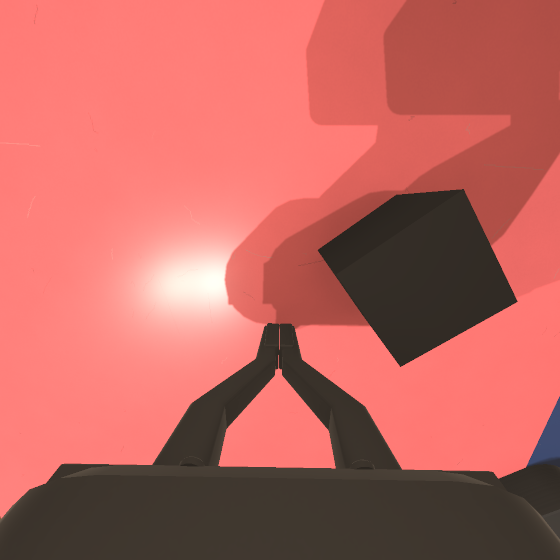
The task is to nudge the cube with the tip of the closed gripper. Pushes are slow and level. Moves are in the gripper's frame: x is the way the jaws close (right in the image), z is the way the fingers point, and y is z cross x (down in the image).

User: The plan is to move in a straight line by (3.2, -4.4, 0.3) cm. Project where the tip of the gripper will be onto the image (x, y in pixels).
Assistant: (350, 250)

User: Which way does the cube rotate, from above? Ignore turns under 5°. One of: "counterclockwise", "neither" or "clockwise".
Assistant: clockwise
